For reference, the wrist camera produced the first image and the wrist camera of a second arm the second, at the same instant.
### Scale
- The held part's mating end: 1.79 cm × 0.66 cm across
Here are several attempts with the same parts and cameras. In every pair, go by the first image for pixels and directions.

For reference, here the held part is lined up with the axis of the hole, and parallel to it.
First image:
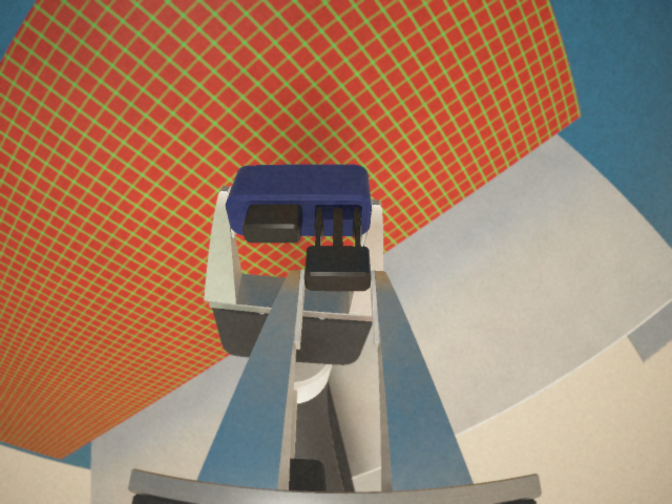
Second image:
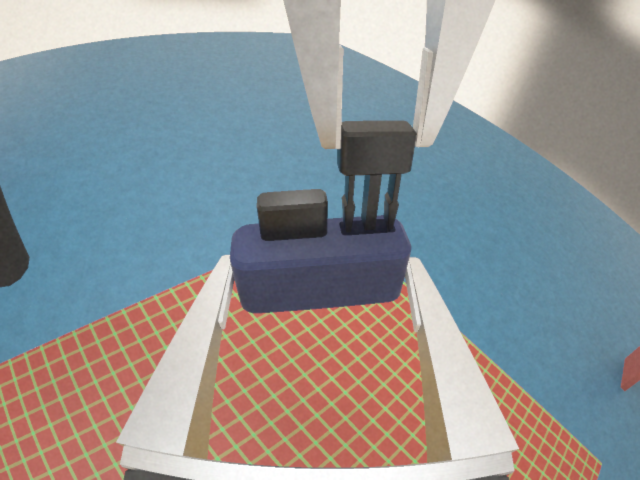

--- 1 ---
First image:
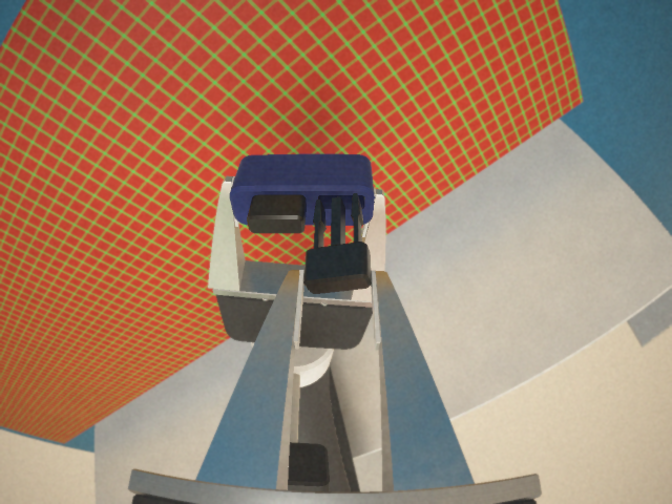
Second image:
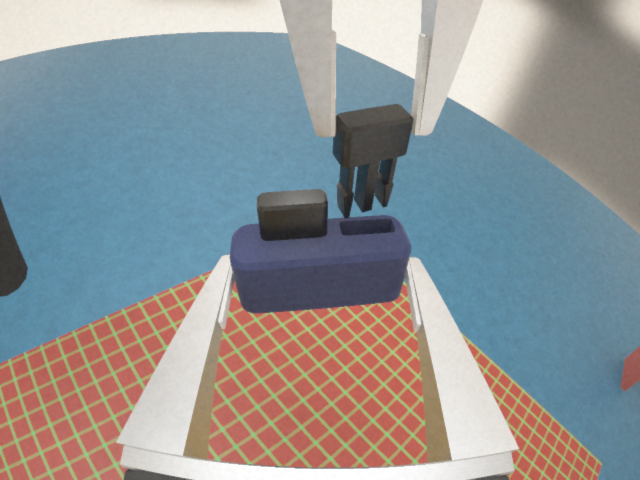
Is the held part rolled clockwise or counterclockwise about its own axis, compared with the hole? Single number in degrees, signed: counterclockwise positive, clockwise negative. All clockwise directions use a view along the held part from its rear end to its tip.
16
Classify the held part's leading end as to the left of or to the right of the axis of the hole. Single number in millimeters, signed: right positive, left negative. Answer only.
-1.2
